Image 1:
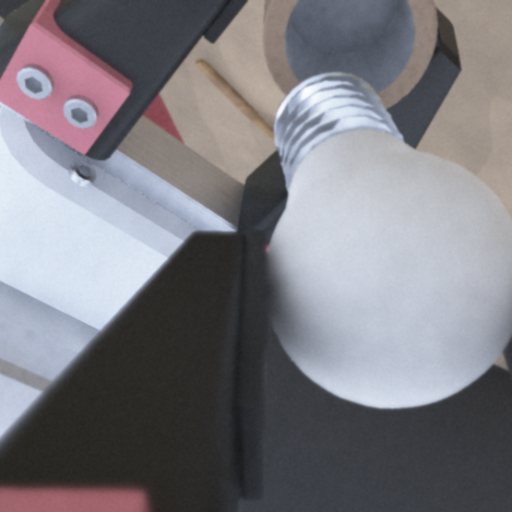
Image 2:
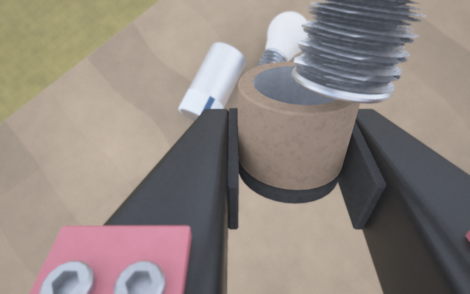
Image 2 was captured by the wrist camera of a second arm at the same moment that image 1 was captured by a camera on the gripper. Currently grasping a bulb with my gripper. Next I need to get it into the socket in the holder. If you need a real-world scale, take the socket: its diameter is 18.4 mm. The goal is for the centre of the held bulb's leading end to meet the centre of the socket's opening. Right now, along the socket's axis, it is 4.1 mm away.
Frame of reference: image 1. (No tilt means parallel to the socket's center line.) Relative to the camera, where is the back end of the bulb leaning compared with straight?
Away from the camera
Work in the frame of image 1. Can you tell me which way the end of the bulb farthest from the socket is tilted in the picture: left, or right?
Right
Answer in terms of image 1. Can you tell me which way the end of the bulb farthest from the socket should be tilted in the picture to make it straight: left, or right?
Left
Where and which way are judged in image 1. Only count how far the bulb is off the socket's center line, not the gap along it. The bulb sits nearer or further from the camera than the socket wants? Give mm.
Further, 9.7 mm.
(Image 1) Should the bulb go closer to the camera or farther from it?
Closer
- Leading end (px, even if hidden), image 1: (327,123)
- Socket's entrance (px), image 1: (349,41)
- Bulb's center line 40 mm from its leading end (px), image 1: (402,310)
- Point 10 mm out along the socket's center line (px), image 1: (355,73)
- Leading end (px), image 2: (339,84)
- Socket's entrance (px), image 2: (298,83)
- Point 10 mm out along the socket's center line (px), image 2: (305,32)
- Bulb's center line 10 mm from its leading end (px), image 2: (359,21)
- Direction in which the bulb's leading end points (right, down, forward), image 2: [-0.12, 0.85, 0.51]
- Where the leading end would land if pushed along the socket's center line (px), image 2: (334,106)
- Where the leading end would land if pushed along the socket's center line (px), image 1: (326,109)
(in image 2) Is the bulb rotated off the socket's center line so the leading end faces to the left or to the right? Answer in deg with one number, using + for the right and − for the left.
-5
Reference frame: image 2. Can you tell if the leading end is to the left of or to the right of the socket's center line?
Right
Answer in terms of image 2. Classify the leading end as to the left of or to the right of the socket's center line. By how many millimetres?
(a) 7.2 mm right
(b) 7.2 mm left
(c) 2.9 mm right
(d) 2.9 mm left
a
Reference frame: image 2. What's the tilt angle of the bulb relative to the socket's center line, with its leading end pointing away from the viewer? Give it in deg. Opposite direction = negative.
-7
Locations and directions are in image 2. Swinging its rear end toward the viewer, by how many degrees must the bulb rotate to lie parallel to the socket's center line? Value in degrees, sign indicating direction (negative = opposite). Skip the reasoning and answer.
+7
